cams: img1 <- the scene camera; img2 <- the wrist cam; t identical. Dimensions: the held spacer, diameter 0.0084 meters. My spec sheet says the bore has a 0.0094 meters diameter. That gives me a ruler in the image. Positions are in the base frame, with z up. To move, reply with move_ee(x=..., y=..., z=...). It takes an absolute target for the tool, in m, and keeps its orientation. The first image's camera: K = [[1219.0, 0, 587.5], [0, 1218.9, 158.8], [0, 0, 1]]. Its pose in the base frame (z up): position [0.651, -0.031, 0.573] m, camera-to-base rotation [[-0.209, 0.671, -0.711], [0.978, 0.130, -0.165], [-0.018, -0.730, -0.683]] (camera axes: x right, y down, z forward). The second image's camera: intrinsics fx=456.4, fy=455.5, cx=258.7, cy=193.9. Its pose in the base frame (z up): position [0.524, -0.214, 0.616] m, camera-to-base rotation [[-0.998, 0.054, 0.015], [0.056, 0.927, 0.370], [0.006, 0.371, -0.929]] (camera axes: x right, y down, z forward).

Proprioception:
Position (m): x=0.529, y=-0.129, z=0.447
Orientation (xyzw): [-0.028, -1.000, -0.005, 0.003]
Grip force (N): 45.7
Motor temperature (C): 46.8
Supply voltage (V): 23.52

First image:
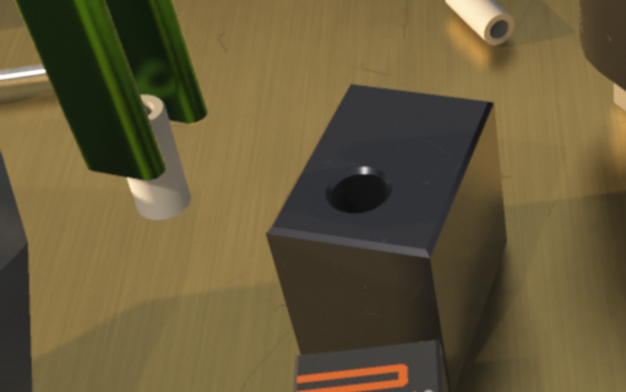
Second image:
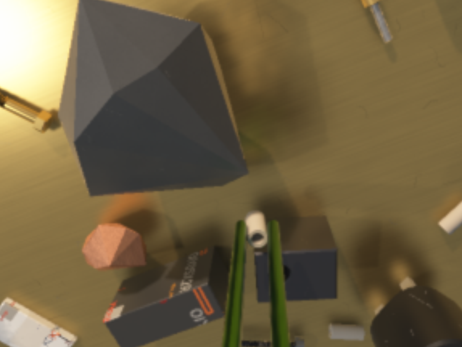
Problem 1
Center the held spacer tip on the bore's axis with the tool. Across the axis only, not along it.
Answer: move_ee(x=0.519, y=-0.099, z=0.447)

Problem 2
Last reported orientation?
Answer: [-0.028, -1.000, -0.005, 0.003]
